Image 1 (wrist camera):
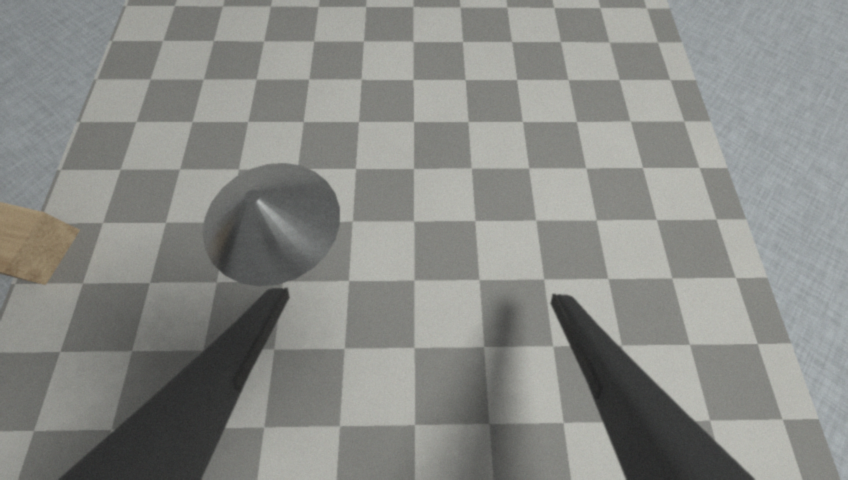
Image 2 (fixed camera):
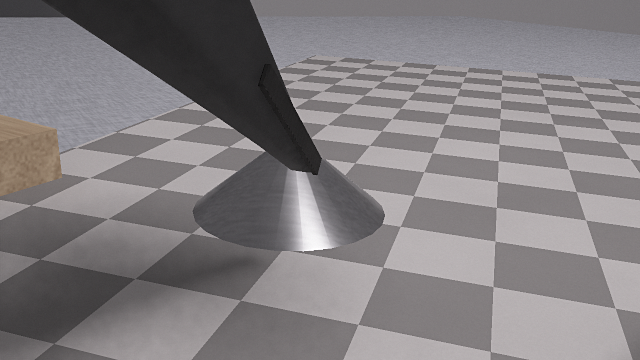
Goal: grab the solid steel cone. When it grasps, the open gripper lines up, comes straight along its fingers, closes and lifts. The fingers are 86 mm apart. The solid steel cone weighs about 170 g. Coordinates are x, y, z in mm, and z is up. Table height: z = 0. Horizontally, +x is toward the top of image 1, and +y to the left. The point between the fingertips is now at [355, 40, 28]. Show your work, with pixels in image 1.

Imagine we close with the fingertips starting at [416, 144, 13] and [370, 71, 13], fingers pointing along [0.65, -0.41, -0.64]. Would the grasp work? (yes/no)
Open fingertips: [175, 161] and [339, 266]
Their height above the table: 13 mm
Way in: clear.
The fingers overlap it by 7 mm from their tips.
They meet a corner or a slope.
That's too steep for friction to hold.
Answer: no
